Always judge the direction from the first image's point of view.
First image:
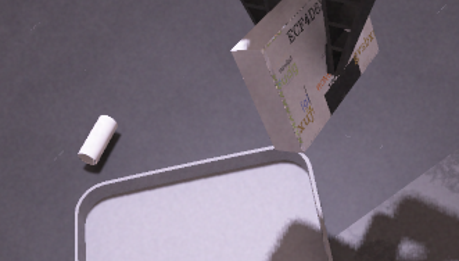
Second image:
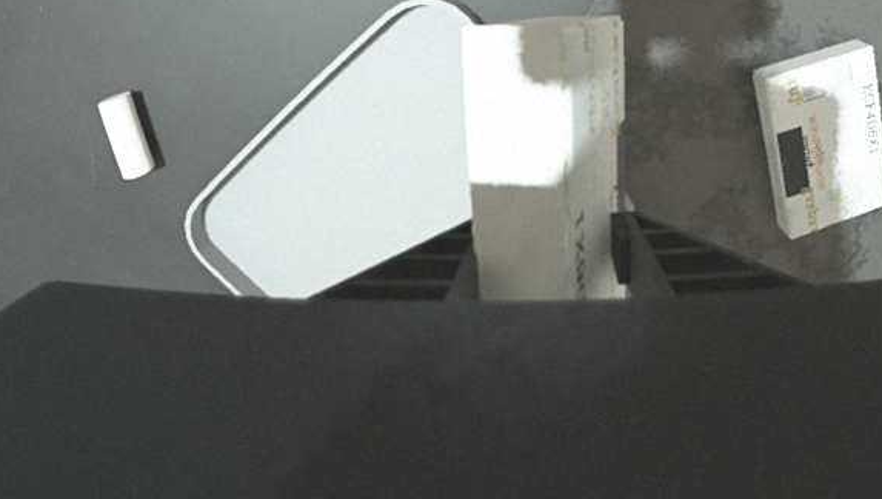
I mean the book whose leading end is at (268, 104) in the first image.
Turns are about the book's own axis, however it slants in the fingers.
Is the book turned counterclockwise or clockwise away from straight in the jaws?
Counterclockwise

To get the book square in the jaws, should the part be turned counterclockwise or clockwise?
Clockwise
